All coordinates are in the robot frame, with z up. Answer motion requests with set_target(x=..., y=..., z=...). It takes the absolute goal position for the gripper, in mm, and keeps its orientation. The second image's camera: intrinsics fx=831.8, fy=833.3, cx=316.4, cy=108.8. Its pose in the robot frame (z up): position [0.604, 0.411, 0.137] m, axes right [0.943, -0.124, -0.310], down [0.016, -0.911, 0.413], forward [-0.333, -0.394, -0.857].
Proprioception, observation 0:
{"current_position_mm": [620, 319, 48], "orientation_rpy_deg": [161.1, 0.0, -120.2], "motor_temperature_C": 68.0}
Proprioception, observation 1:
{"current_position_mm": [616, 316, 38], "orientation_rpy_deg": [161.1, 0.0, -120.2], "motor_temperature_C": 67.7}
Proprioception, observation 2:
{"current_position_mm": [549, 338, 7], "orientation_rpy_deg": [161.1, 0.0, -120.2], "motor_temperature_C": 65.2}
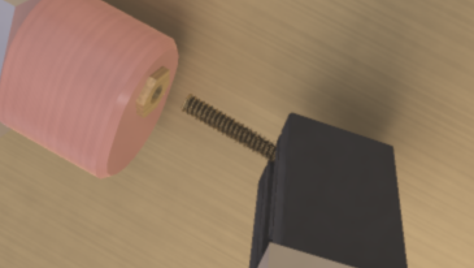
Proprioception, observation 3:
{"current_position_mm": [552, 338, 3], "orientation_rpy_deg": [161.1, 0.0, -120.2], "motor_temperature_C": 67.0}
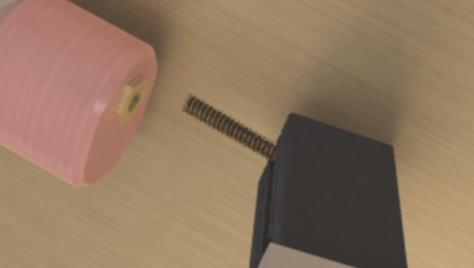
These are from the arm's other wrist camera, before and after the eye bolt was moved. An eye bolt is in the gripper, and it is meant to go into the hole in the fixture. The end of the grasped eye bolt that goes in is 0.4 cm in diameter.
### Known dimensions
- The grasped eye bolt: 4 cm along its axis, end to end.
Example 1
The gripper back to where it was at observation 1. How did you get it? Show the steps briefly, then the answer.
Now at [552, 338, 3]
Move by [64, -22, 35]
x: 552 + 64 = 616
y: 338 - 22 = 316
z: 3 + 35 = 38
Final answer: set_target(x=616, y=316, z=38)
